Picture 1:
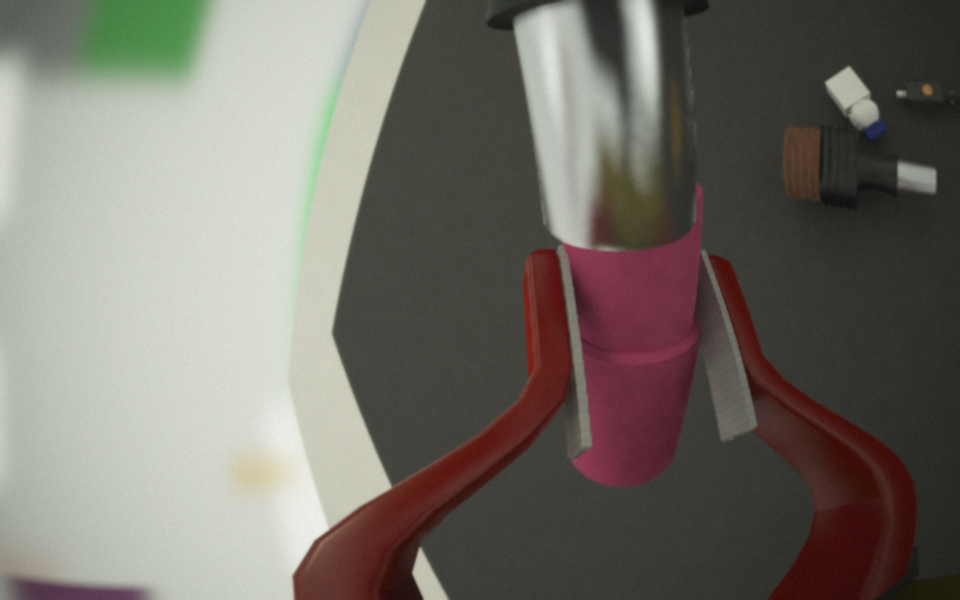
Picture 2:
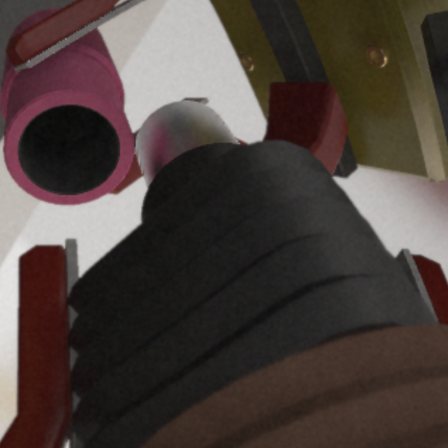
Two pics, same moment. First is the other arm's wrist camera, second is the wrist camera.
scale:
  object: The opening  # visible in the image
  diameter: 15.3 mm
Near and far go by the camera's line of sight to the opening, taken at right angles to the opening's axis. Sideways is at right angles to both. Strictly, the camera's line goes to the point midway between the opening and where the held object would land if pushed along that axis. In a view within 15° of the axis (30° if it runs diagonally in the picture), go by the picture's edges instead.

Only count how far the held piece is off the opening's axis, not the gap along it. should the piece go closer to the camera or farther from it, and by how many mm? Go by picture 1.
farther from the camera, 17 mm
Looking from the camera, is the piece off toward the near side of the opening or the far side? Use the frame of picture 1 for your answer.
Near side
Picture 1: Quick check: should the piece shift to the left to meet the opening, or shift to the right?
It should shift to the right.
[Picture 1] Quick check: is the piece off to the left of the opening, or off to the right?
It's off to the left.
